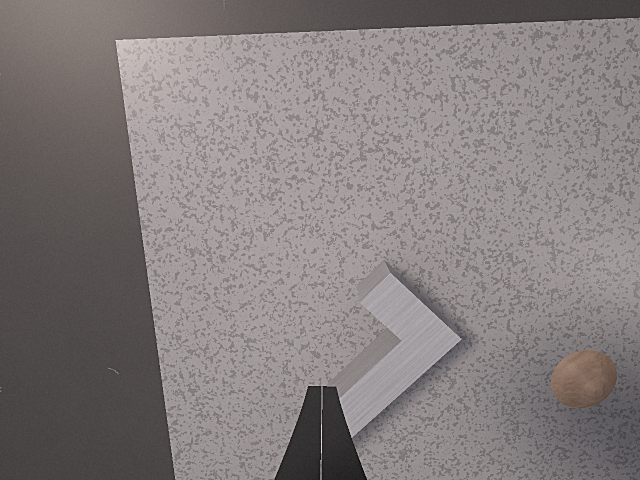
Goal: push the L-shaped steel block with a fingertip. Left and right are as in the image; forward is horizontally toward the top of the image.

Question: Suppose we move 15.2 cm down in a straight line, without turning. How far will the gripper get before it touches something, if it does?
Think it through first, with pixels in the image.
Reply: Path of the gripper's tip: [321, 401] to [323, 249]
Height above the table: 18.1 cm to 2.9 cm
Nothing is in the way.
Answer: All the way
